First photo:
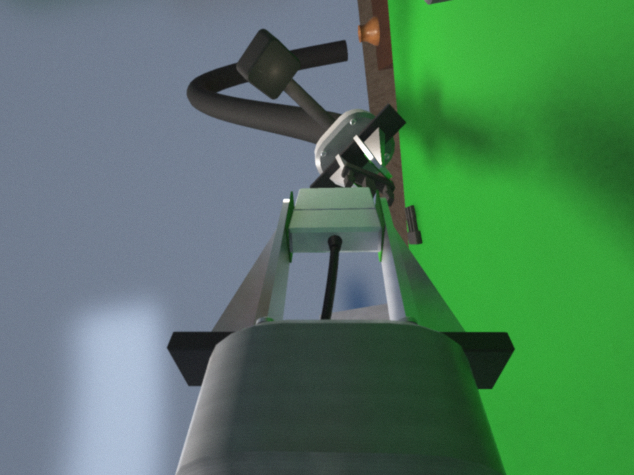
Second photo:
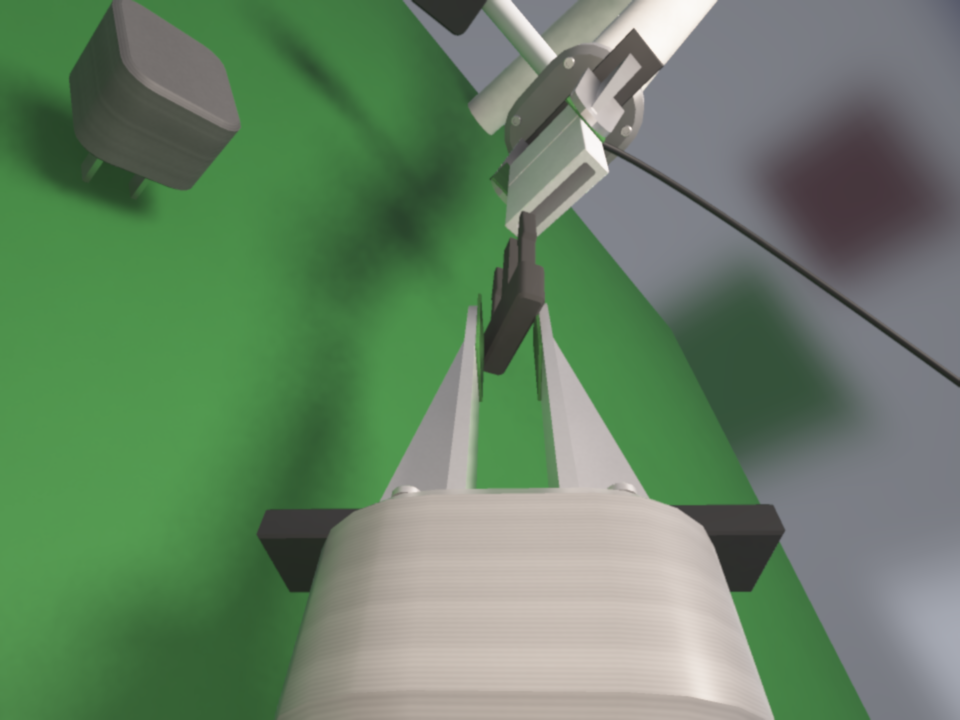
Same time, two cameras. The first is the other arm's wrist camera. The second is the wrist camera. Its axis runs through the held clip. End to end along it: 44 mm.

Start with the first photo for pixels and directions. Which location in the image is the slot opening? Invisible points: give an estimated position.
[334, 197]

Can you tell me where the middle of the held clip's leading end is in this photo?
[369, 193]

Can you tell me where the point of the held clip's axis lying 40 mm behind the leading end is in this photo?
[367, 178]

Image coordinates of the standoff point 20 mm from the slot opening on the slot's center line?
[334, 186]

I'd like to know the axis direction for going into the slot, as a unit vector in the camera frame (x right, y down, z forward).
[-0.04, 0.43, -0.90]

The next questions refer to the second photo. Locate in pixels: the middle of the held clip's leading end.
[513, 245]

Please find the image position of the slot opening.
[554, 200]

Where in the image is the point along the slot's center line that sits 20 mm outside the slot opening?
[556, 230]

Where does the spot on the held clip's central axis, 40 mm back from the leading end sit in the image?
[510, 329]

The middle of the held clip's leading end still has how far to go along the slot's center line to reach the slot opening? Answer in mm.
5.2 mm

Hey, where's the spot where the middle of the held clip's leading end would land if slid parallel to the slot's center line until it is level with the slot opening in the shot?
[514, 237]

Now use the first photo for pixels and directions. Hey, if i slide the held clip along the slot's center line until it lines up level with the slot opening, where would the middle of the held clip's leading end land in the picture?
[370, 196]

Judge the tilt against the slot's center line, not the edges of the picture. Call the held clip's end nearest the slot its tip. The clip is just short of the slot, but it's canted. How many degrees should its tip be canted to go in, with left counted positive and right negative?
-3°

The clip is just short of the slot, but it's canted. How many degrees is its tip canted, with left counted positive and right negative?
+3°

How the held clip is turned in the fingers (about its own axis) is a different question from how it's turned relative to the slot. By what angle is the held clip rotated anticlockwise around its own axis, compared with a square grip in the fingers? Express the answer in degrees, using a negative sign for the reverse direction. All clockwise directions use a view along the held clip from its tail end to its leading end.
-22

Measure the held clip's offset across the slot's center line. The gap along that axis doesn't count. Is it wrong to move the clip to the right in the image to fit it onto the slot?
Yes

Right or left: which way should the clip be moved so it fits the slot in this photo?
left

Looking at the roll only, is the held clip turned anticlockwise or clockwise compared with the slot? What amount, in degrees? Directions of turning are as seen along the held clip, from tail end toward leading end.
anticlockwise, 23 deg

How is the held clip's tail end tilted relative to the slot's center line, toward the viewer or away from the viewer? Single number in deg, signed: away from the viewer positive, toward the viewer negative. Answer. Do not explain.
5

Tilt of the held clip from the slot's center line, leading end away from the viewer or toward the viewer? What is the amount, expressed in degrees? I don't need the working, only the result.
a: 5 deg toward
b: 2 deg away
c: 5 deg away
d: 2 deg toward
a

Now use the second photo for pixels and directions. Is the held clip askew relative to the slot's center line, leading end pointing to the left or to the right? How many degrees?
0 deg
